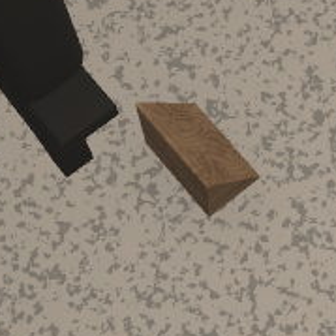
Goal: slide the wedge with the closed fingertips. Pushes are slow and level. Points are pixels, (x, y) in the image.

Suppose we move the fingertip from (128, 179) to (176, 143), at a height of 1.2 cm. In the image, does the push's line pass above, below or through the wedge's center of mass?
Above it

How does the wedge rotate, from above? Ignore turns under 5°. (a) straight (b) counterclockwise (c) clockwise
c
